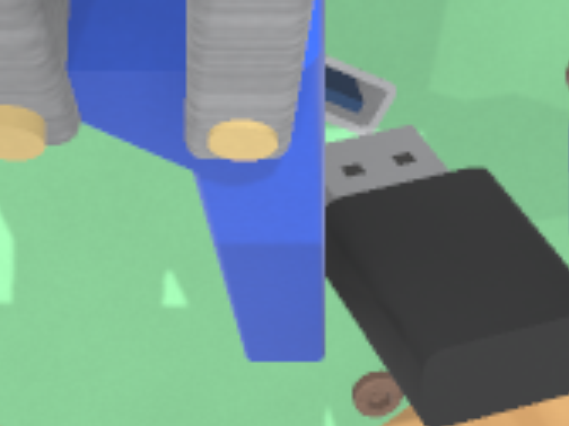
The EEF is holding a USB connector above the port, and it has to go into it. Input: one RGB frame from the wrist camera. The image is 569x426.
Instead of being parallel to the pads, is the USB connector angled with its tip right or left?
Left
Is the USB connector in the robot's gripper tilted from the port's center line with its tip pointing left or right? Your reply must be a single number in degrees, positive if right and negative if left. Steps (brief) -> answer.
Tip at [356, 155]
30 mm back along its center line: [484, 328]
If it were straight, that would be at [422, 343]
The difference has a component of 64.4 px right
At about 11.52 px/mm, that's 64.4 / 11.52 = 5.6 mm
Its tail end leans asin(5.6 / 30) = 11° that way, so its tip points left
So: -11
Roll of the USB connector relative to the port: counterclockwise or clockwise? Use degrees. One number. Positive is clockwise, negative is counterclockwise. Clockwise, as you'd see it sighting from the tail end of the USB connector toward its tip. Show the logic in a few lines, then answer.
Across its tip, its midline runs from [299, 167] to [411, 142]
Matched to the port, that would run from [306, 139] to [403, 170]
So it's rolled about 29° counterclockwise
So: -29
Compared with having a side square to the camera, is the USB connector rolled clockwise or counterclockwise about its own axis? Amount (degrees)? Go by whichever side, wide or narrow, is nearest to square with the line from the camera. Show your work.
Across its tip, its midline runs from [299, 167] to [411, 142]
Square to the camera, that would run from [308, 193] to [404, 116]
So it's rolled about 31° clockwise
So: 31 deg clockwise
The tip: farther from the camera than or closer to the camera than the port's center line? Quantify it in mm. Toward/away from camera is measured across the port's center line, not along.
0.6 mm farther
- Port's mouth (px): [327, 89]
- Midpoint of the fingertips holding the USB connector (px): [448, 241]
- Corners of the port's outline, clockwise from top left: [286, 48], [388, 91], [366, 128], [265, 87]
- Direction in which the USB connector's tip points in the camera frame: [-0.36, -0.68, 0.64]
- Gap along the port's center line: 12.0 mm
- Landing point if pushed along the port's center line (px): [334, 92]
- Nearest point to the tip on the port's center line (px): [349, 152]
